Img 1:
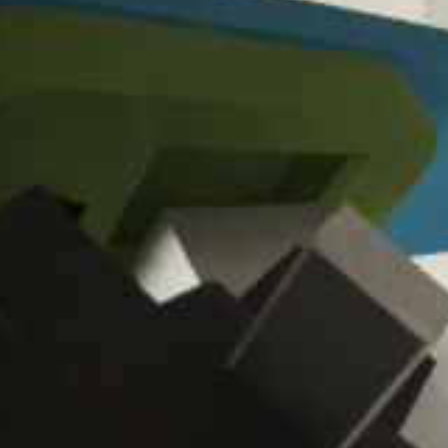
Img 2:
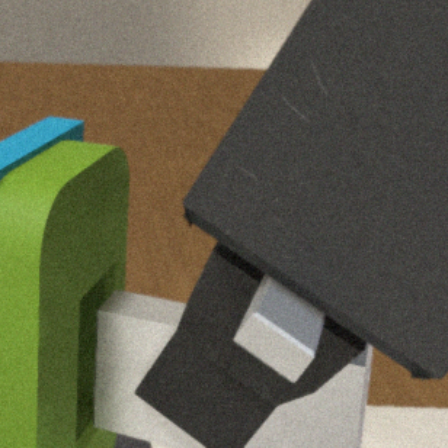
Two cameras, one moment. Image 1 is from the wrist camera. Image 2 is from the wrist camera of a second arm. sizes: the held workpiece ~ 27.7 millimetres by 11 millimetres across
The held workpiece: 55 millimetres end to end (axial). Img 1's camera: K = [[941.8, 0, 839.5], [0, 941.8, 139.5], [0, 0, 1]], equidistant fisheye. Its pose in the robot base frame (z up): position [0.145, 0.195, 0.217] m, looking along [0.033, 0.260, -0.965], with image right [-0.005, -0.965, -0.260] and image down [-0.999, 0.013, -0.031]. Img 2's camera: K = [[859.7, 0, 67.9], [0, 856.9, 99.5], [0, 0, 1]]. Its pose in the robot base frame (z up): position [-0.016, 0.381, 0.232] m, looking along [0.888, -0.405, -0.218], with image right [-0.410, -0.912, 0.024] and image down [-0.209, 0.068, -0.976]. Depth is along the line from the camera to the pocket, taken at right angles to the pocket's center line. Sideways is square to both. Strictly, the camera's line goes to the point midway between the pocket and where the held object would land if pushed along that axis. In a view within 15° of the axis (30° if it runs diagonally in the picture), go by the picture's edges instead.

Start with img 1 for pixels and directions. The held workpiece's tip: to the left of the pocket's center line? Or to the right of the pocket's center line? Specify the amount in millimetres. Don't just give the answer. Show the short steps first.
Leading end at (225, 229), pocket at (237, 207)
Gap along the axis ≈ 2.1 mm
Pushed straight in, it lands at (219, 217)
Its miss has a component of 20.9 px to the left
Scale that way ≈ 7.03 px/mm
Offset = 20.9 / 7.03 = 3.0 mm
Final answer: 3.0 mm left
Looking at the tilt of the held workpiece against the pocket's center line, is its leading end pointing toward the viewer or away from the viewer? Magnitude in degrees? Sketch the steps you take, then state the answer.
Leading end at (225, 229)
10 mm back along its center line: (258, 288)
If it were straight, that would be at (258, 288)
The difference has a component of 0.1 px away from the viewer
At about 3.39 px/mm, that's 0.1 / 3.39 = 0.0 mm
Its back end leans asin(0.0 / 10) = 0° that way
Final answer: 0 deg
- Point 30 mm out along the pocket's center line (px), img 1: (345, 389)
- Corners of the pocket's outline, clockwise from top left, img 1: (162, 158), (357, 162), (298, 245), (109, 259)
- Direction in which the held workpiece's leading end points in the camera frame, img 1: [-0.66, -0.72, 0.20]
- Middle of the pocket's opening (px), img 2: (95, 360)
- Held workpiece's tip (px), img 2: (101, 356)
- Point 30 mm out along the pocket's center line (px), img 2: (228, 391)
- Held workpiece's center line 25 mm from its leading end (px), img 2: (213, 382)
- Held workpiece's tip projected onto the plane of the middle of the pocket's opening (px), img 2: (93, 354)
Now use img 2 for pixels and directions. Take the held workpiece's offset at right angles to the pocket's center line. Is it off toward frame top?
Yes
